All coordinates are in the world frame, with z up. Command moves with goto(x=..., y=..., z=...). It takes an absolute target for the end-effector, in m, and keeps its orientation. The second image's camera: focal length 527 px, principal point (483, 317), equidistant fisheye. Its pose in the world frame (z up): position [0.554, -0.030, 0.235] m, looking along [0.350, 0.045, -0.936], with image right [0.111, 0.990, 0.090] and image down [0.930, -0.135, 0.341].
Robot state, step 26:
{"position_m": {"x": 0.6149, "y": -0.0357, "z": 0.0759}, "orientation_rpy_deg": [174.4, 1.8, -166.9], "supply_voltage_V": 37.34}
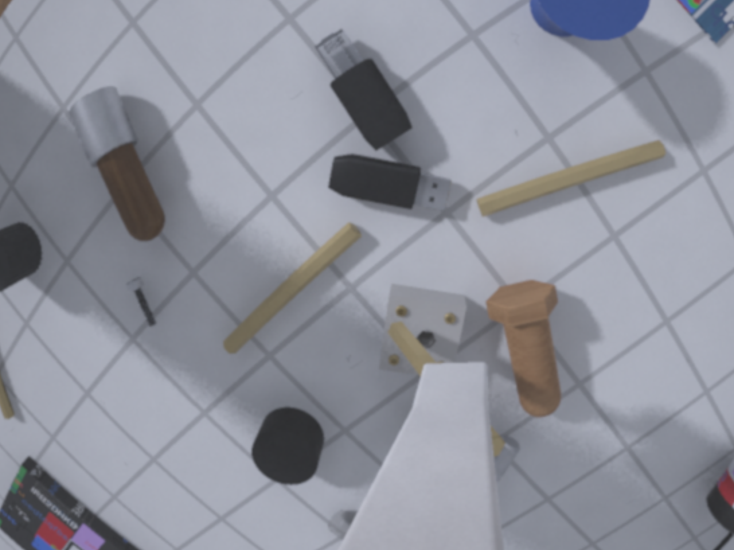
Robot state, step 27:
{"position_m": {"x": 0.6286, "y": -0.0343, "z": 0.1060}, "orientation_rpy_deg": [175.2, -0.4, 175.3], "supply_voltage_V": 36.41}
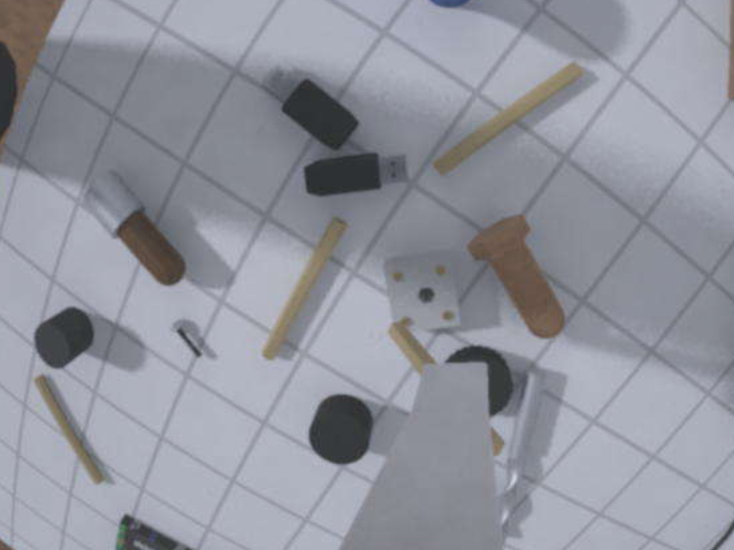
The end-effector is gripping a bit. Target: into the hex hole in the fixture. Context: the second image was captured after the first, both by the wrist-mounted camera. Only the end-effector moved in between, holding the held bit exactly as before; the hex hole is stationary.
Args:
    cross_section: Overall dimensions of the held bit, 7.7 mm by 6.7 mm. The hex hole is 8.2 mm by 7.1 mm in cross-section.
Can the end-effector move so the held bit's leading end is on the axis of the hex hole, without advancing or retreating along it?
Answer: goto(x=0.6289, y=-0.0237, z=0.1060)
